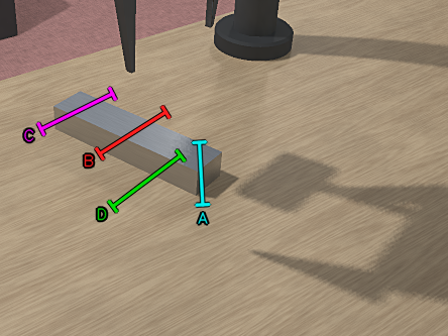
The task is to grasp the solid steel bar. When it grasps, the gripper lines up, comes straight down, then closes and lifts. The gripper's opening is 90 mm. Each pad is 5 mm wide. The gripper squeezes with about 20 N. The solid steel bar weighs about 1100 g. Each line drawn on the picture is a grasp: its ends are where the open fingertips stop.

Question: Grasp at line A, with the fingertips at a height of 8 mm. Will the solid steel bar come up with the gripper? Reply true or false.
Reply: false
